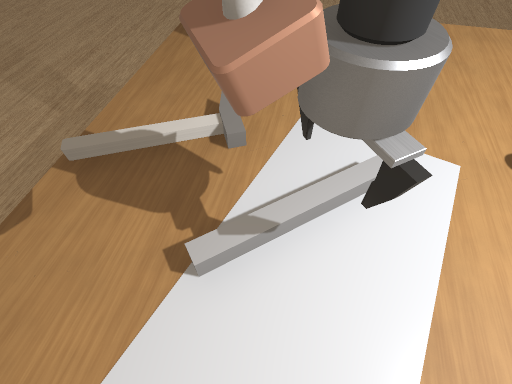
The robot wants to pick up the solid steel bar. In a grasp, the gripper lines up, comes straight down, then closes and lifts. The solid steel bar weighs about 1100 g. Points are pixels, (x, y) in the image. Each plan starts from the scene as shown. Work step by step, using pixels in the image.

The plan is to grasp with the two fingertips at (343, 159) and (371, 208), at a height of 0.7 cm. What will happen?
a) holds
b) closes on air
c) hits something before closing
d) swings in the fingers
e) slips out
Way in: clear.
The fingers overlap it by 1.9 cm from their tips.
Width at the pads: 2.5 cm
Once gripped, the pads press on it about 15° from head-on.
Weight: about 1100 g
Center of mass: (299, 208), 8.0 cm horizontally from the middle of where it's gripped
That's more twist than the pads can resist.
Answer: d

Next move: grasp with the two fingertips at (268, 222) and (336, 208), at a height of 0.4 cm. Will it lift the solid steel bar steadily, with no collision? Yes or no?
Way in: a finger hits the solid steel bar at (269, 212).
Answer: No

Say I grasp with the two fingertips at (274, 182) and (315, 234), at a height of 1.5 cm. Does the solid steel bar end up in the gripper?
Way in: clear.
The fingers overlap it by 1.0 cm from their tips.
Width at the pads: 2.3 cm
Once gripped, the pads press on it head-on.
Weight: about 1100 g
Center of mass: (299, 208), 0.5 cm horizontally from the middle of where it's gripped
The pads can hold that.
Answer: Yes

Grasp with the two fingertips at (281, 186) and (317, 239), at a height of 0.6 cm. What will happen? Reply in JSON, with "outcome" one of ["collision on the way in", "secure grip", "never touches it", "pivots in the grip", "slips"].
Way in: clear.
The fingers overlap it by 1.9 cm from their tips.
Width at the pads: 2.3 cm
Once gripped, the pads press on it head-on.
Weight: about 1100 g
Center of mass: (299, 208), 0.1 cm horizontally from the middle of where it's gripped
The pads can hold that.
Answer: {"outcome": "secure grip"}

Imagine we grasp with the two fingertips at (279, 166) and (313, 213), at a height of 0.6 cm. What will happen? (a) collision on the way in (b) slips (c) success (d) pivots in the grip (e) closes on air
Way in: a finger hits the solid steel bar at (318, 203).
Answer: a

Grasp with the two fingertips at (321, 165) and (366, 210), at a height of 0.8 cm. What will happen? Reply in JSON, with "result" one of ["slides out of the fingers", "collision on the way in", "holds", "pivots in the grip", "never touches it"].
Way in: clear.
The fingers overlap it by 1.8 cm from their tips.
Width at the pads: 2.3 cm
Once gripped, the pads press on it head-on.
Weight: about 1100 g
Center of mass: (299, 208), 6.2 cm horizontally from the middle of where it's gripped
That's more twist than the pads can resist.
Answer: {"result": "pivots in the grip"}

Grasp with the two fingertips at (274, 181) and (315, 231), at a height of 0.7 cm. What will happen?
Way in: clear.
The fingers overlap it by 1.9 cm from their tips.
Width at the pads: 2.3 cm
Once gripped, the pads press on it head-on.
Weight: about 1100 g
Center of mass: (299, 208), 0.1 cm horizontally from the middle of where it's gripped
The pads can hold that.
Answer: It's held firmly, and lifts cleanly.

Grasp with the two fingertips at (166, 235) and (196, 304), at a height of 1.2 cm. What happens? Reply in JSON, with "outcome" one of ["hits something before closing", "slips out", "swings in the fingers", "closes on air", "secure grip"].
Way in: clear.
Between the pads: nothing. They close 0.9 cm to the side of it.
Answer: {"outcome": "closes on air"}
